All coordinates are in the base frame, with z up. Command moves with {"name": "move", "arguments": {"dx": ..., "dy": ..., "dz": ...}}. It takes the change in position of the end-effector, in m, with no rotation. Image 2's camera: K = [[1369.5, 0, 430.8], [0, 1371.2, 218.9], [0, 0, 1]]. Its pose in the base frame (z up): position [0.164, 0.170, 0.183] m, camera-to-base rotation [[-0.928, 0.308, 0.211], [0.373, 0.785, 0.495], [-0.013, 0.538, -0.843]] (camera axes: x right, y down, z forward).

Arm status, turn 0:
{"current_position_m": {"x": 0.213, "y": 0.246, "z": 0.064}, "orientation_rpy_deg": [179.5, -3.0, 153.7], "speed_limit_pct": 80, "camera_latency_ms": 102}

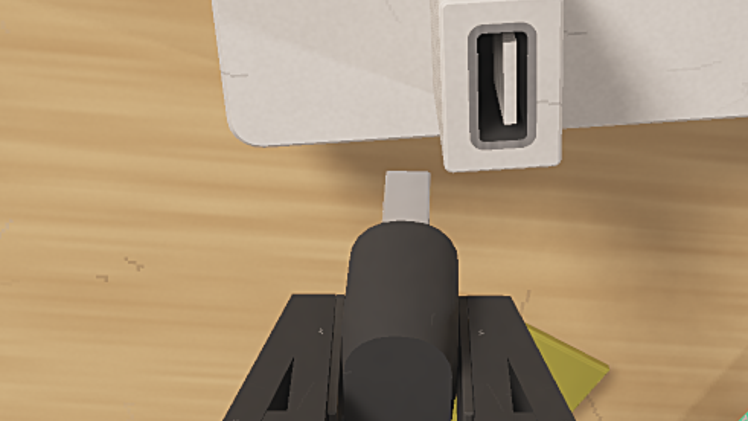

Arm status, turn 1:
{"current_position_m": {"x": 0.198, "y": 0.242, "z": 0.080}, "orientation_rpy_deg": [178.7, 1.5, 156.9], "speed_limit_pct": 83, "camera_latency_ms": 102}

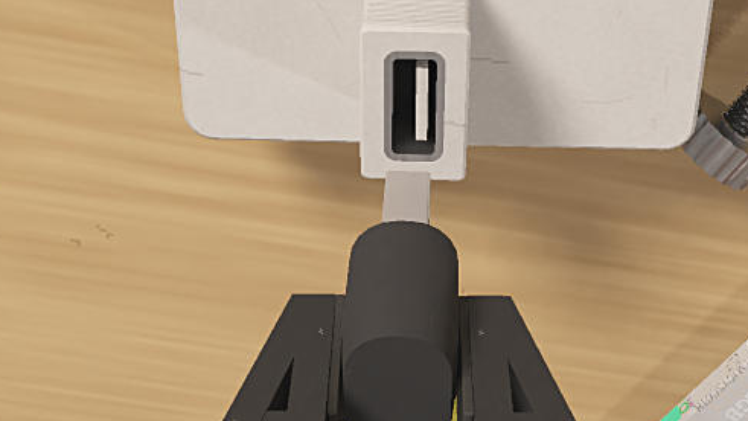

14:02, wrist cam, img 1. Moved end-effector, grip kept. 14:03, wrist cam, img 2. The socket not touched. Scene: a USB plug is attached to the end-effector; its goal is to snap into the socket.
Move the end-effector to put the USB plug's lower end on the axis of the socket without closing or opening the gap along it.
{"name": "move", "arguments": {"dx": 0.000, "dy": 0.000, "dz": 0.000}}
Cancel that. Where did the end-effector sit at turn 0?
{"x": 0.213, "y": 0.246, "z": 0.064}
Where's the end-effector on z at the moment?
0.080
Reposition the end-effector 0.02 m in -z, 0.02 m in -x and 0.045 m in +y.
{"name": "move", "arguments": {"dx": -0.020, "dy": 0.045, "dz": -0.020}}
